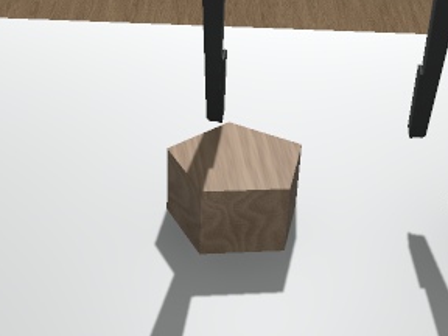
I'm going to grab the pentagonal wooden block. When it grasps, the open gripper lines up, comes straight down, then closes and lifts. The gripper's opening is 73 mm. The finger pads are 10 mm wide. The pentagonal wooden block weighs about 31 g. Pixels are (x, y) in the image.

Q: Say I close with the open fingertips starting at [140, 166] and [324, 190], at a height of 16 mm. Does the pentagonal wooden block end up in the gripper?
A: Yes.
